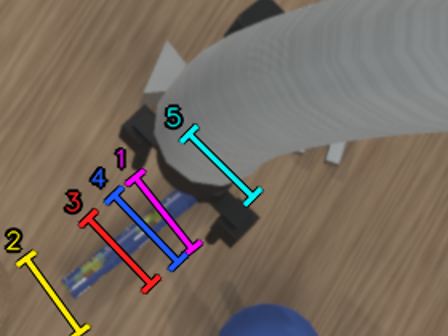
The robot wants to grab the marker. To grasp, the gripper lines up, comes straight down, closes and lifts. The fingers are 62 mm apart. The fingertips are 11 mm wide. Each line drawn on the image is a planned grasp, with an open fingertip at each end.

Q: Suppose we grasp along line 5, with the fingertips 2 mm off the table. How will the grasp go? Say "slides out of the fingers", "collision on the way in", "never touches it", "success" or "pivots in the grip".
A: success
